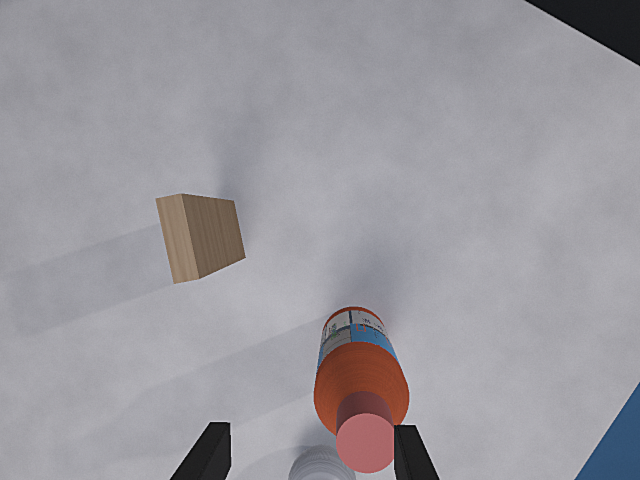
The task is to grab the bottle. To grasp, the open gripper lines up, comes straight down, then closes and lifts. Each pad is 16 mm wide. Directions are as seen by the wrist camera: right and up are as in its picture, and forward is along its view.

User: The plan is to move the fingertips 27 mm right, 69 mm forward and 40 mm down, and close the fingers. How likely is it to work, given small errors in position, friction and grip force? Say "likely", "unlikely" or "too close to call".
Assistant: unlikely

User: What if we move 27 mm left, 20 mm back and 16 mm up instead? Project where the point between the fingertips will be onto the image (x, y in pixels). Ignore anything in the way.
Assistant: (220, 426)

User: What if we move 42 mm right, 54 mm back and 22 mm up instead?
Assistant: (502, 468)

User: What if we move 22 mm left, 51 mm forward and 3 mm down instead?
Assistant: (267, 397)

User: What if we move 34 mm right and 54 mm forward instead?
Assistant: (383, 388)

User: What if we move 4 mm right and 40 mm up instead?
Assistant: (322, 329)

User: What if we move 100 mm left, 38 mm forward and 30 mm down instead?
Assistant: (86, 469)

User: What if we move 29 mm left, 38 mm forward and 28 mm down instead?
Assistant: (248, 464)

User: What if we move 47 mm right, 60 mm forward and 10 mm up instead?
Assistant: (409, 364)
